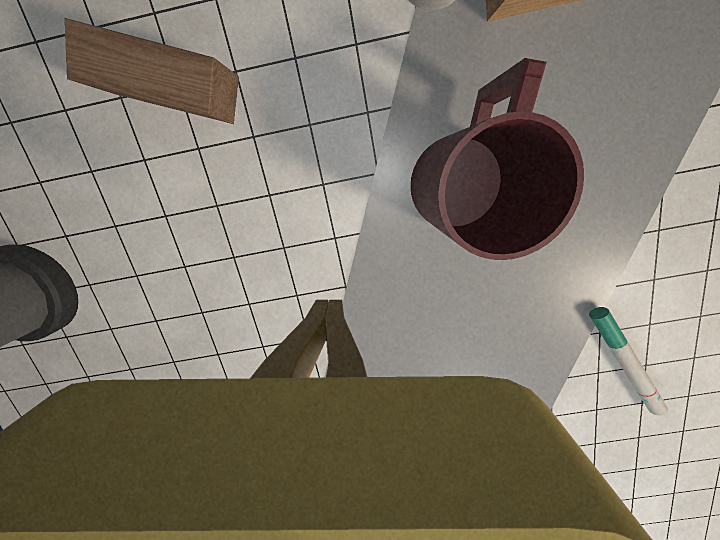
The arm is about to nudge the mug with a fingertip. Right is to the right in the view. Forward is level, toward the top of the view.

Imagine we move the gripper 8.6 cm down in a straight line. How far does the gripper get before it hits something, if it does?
All the way
